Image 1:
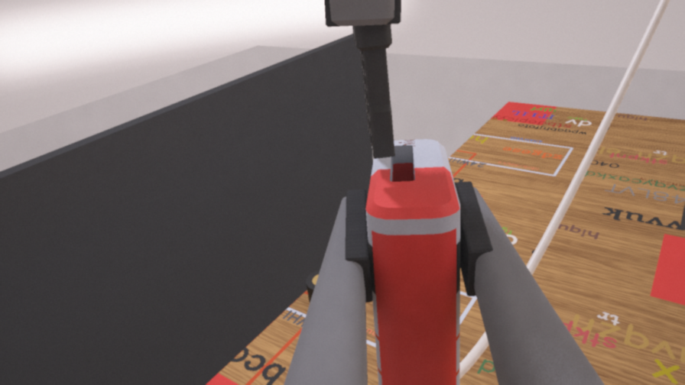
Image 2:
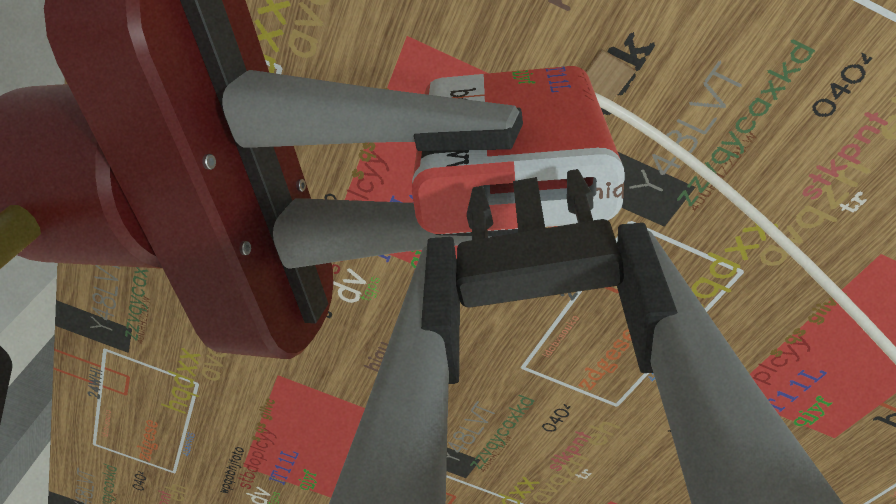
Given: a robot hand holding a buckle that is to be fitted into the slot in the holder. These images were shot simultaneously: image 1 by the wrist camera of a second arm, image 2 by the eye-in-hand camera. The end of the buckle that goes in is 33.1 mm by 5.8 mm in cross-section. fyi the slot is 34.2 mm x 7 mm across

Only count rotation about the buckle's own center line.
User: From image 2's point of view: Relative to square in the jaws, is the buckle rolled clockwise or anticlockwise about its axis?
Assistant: Anticlockwise
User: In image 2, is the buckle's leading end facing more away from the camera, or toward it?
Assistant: Away
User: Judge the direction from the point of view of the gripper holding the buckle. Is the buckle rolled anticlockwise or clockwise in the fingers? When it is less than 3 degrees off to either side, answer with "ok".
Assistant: Anticlockwise
